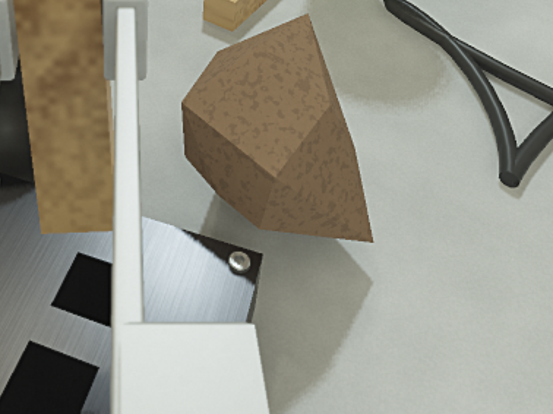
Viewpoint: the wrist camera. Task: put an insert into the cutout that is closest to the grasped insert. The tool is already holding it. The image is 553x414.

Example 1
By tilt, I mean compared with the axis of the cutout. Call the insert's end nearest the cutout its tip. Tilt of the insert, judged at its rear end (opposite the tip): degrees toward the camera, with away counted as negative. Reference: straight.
-10°
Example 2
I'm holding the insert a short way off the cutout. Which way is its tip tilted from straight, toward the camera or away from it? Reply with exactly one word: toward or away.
toward
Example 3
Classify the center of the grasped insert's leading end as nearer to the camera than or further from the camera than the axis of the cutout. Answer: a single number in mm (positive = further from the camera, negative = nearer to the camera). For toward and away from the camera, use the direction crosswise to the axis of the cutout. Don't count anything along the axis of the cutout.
-7.6
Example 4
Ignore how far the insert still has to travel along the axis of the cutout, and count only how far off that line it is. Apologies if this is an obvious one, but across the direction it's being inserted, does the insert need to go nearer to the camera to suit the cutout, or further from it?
further
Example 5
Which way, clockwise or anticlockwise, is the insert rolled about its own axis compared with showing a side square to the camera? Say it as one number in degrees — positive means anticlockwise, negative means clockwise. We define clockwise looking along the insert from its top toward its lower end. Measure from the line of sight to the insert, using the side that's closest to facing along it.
-7
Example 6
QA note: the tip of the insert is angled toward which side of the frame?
Right
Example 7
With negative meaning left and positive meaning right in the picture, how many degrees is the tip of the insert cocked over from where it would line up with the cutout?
2°
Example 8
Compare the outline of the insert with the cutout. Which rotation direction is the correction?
Clockwise
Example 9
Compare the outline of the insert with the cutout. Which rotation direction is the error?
Counterclockwise
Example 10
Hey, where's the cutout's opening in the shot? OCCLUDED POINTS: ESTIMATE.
(94, 288)
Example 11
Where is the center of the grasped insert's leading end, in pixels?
(80, 206)
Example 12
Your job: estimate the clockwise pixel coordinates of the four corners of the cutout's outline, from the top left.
(77, 251), (136, 271), (112, 328), (50, 305)
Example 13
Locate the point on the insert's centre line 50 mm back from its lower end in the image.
(62, 6)
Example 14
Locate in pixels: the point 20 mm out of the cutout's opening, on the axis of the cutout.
(92, 239)
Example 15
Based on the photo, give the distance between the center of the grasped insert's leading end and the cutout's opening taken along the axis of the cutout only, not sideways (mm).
41.3 mm
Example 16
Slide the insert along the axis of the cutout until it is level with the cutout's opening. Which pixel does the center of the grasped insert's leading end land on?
(87, 315)
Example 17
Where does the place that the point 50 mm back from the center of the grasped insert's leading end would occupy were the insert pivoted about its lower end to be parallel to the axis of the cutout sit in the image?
(70, 28)
